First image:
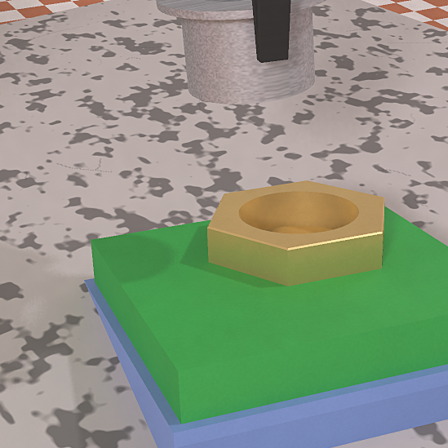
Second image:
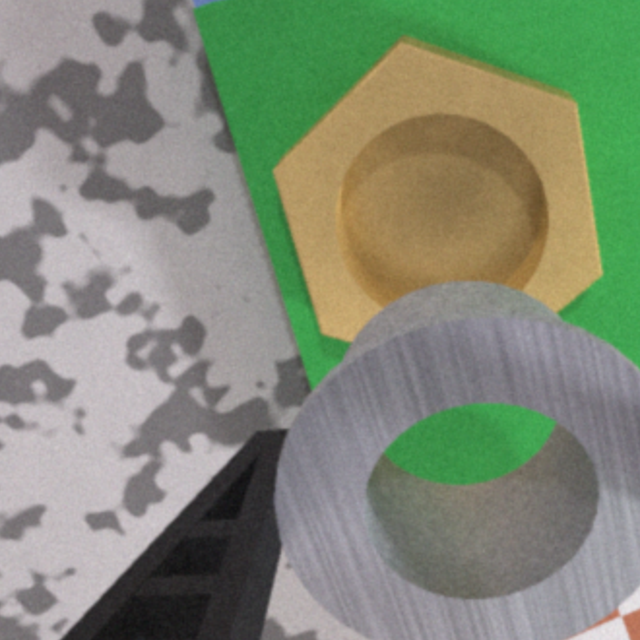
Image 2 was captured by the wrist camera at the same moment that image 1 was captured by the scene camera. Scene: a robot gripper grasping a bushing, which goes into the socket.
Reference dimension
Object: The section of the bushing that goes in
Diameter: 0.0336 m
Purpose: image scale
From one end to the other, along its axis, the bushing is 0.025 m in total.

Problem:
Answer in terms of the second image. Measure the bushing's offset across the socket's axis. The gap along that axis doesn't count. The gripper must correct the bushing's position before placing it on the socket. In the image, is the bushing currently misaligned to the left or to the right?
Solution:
To the right
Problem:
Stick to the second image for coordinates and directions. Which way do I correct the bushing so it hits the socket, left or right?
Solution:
left
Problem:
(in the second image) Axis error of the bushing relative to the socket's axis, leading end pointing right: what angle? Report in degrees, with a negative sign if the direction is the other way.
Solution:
-3
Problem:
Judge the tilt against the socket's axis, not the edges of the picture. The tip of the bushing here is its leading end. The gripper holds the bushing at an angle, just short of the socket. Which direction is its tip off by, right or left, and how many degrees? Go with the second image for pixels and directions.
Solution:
Left, 3 degrees
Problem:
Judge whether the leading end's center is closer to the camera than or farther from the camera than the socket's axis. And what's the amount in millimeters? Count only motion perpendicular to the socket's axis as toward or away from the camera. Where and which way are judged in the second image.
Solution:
13.0 mm farther
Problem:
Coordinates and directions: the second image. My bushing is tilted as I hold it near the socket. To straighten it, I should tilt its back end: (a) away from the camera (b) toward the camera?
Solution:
b
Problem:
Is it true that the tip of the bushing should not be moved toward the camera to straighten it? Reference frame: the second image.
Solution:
Yes
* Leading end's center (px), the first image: (251, 83)
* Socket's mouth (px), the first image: (298, 211)
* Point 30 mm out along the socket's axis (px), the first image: (297, 107)
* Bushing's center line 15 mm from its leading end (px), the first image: (247, 27)
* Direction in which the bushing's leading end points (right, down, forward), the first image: [0.09, 0.89, 0.44]
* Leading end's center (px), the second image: (463, 401)
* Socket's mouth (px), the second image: (442, 225)
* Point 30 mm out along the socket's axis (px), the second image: (443, 286)
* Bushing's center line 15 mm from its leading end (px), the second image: (474, 460)
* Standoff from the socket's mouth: 38.2 mm
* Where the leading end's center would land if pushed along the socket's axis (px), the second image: (458, 303)
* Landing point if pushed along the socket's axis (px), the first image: (254, 218)
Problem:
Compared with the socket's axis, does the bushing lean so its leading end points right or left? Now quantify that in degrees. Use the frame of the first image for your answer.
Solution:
2° right
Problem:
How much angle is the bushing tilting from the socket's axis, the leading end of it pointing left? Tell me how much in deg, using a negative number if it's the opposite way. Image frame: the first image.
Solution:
-2
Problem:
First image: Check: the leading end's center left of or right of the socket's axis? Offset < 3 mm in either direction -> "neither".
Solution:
Left
